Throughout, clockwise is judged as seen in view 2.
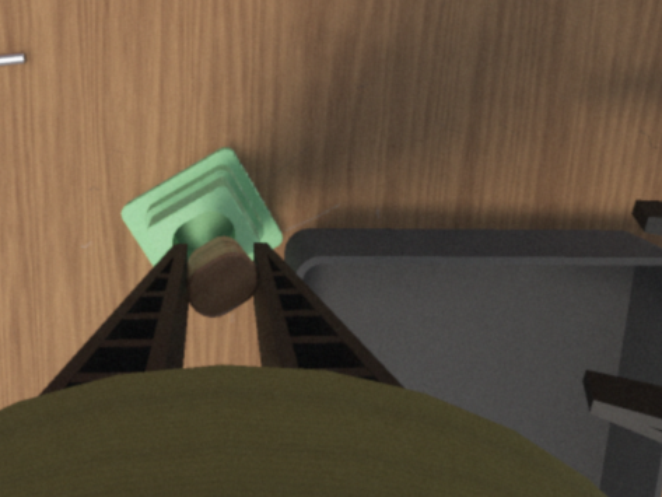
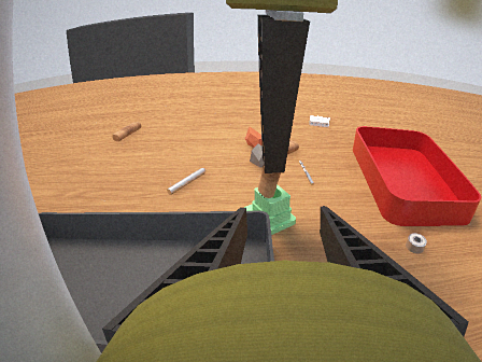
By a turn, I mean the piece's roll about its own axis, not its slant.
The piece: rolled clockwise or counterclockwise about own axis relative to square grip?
counterclockwise
